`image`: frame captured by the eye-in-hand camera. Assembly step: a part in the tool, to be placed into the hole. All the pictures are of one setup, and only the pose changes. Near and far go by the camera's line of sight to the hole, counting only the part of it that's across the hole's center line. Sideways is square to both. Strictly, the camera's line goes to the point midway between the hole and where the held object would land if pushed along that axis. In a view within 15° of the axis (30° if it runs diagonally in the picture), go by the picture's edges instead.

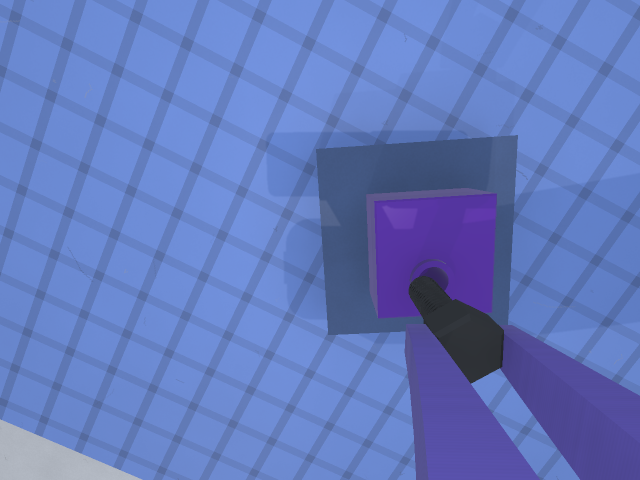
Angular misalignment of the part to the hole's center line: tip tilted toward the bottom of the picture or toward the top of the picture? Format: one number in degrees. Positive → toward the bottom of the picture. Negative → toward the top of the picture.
0

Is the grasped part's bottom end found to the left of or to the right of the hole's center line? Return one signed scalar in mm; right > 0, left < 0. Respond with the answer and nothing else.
-3.3

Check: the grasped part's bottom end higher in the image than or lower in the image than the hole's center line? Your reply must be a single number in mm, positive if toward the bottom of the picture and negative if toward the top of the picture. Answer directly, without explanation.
2.7

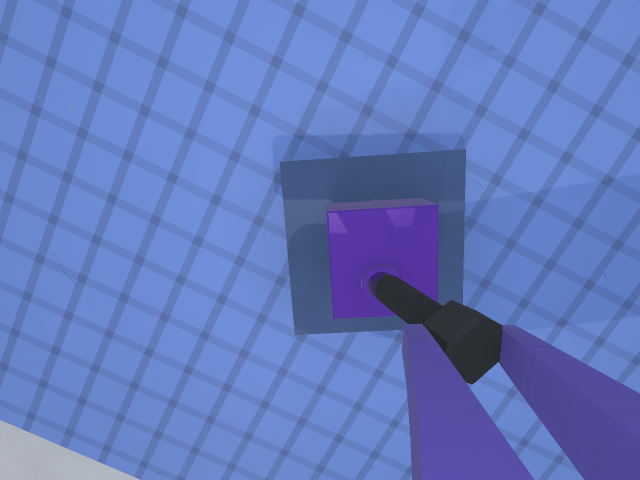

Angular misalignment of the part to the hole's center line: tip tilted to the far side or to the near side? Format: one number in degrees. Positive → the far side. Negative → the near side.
-11

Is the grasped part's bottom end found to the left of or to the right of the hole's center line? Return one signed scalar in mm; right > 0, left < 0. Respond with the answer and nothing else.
1.4

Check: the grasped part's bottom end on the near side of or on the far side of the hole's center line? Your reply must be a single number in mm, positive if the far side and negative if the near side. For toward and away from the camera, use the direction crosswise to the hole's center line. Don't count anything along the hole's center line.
-2.7

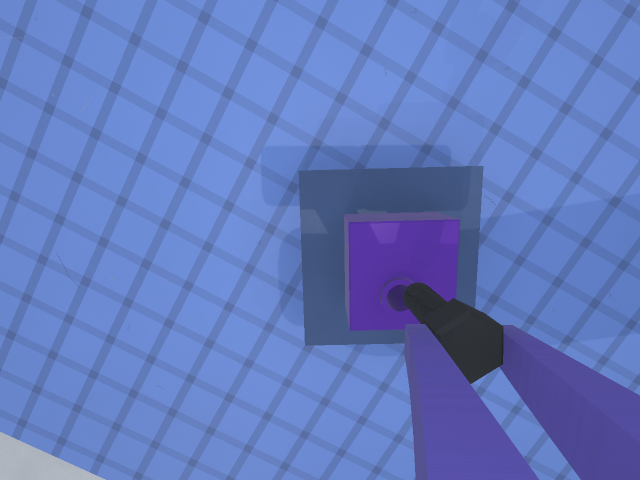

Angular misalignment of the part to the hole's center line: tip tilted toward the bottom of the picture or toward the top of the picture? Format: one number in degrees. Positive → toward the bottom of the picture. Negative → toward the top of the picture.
2

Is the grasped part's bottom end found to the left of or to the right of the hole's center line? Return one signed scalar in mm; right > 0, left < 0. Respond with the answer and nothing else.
3.6

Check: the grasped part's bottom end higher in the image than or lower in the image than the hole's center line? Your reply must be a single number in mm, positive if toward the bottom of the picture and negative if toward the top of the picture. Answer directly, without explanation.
-3.8

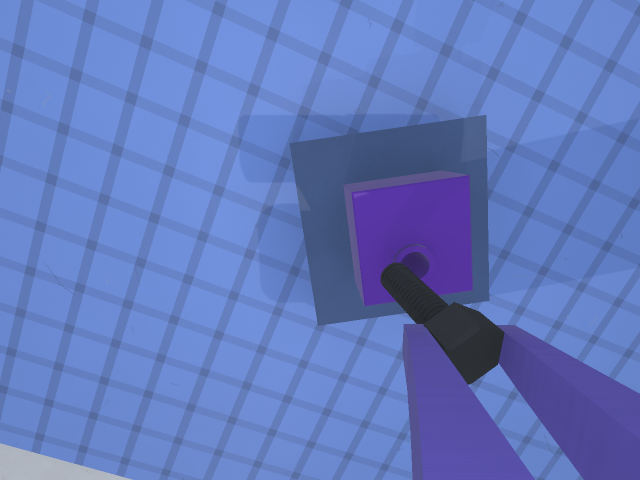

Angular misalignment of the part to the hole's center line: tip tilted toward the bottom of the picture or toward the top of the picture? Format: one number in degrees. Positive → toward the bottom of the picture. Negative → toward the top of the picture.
-8

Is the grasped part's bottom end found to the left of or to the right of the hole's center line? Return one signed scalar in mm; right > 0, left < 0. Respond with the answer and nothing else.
-8.6

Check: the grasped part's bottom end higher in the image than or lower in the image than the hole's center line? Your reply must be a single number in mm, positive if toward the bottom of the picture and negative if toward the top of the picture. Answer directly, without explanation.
1.2

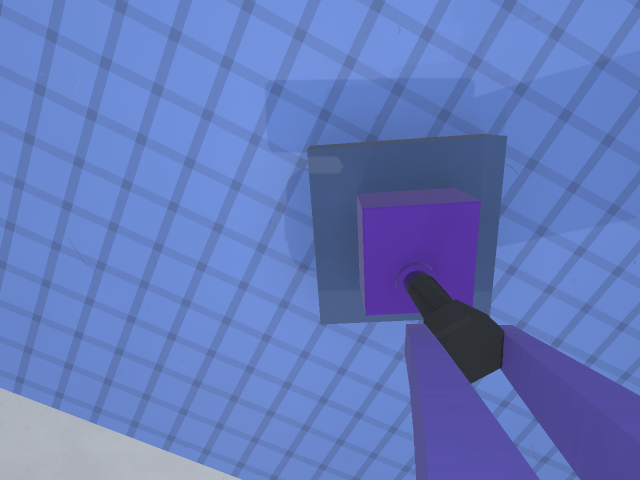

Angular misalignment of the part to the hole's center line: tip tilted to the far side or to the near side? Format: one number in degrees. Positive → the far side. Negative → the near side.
4

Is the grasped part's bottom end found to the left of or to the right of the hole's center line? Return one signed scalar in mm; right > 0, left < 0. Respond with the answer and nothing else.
0.9

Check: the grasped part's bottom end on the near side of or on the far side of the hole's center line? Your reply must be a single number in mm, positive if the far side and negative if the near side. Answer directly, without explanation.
-1.4

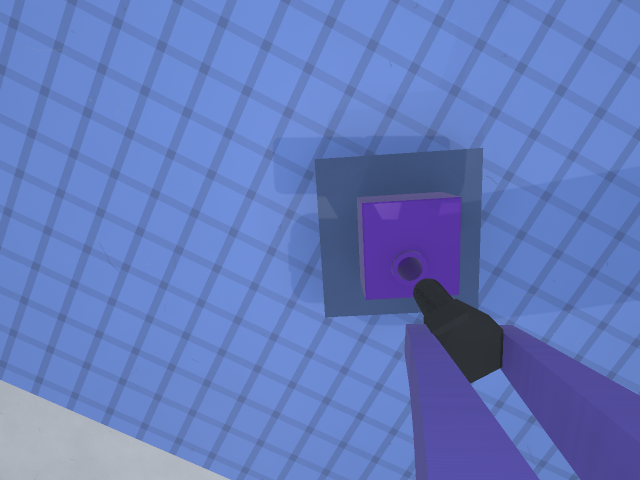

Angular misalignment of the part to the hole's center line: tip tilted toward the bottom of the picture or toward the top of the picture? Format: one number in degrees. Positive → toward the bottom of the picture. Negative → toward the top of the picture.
1

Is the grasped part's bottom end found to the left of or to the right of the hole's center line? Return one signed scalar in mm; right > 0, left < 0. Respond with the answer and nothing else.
0.0

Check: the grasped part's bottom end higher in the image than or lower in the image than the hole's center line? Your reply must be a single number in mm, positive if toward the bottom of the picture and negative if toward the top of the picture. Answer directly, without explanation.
0.0

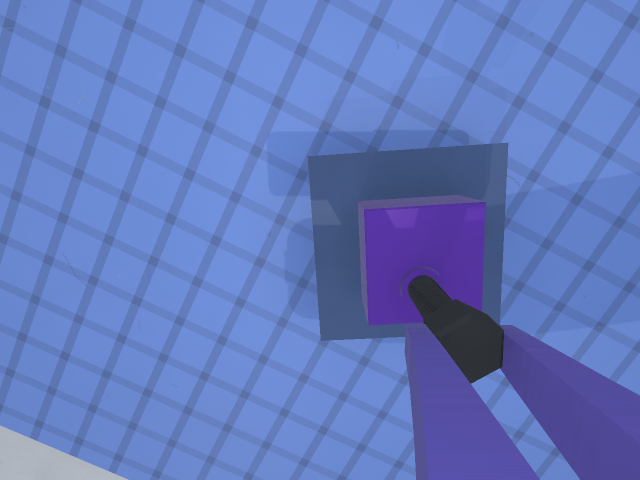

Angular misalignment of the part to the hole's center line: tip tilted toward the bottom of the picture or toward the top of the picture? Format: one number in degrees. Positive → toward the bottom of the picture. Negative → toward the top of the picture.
0

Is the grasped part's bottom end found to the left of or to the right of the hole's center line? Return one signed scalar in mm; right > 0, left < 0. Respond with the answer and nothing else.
0.0

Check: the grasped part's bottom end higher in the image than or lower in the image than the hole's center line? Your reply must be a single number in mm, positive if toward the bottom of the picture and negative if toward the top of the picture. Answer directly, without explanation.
0.0

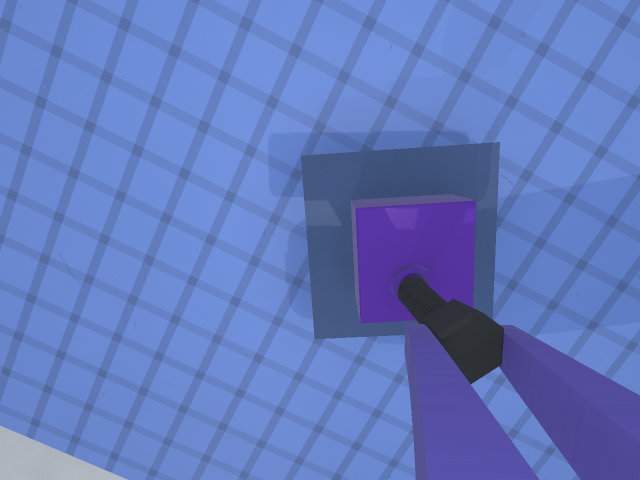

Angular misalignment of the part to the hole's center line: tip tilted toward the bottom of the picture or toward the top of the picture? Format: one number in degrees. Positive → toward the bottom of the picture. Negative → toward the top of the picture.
1

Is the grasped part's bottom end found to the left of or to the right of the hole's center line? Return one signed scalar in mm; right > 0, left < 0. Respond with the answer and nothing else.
-1.2

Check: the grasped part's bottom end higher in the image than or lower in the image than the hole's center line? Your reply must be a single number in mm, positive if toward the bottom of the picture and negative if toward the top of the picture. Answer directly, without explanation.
0.8
